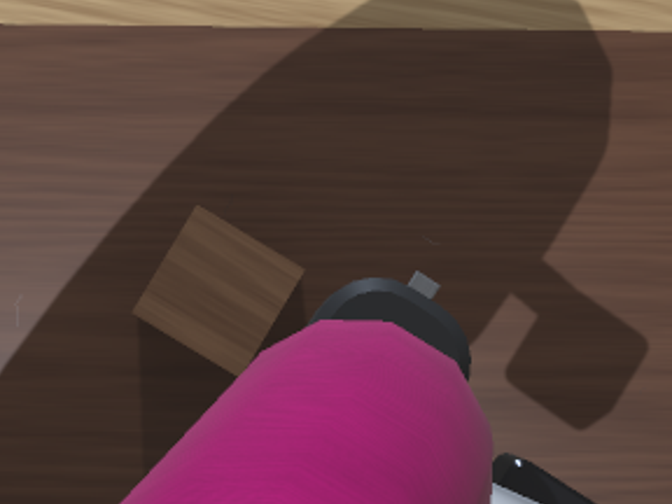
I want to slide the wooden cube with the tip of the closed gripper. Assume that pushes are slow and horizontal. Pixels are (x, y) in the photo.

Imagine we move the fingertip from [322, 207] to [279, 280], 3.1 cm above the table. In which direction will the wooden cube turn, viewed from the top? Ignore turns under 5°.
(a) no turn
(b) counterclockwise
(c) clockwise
c
